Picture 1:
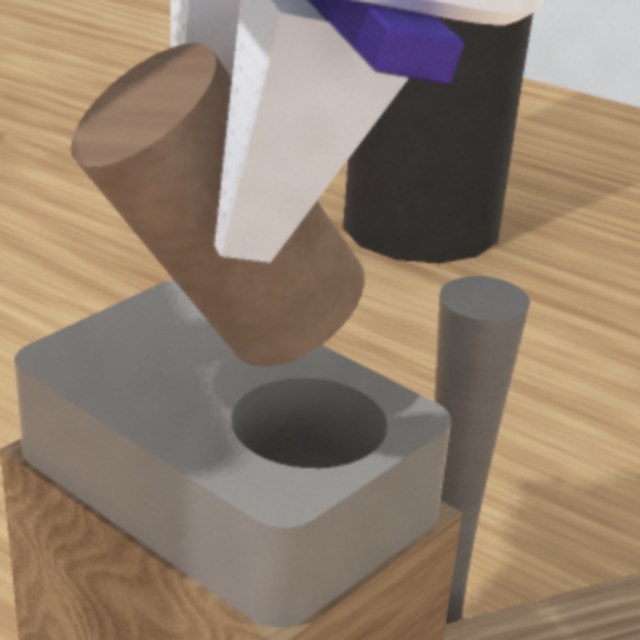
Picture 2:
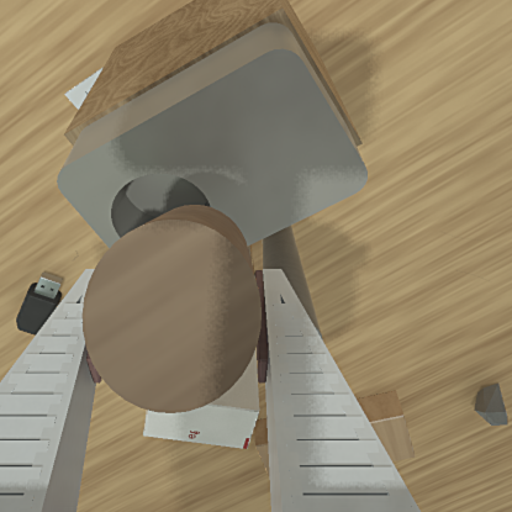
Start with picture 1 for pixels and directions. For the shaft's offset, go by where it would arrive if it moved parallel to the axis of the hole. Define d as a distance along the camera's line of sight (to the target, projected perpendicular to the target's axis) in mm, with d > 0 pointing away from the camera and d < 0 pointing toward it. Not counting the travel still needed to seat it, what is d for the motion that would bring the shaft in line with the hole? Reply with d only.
-10

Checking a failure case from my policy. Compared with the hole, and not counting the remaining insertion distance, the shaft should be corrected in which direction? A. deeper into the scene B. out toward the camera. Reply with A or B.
B

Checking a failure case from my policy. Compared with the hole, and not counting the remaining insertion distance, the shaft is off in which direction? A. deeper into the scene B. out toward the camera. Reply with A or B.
A

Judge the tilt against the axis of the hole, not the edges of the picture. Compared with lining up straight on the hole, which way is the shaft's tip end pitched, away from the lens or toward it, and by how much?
Away from the lens, 13°

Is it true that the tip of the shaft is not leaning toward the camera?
Yes

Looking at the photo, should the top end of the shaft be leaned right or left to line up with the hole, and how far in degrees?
Right, 32°

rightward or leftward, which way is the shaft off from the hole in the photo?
leftward
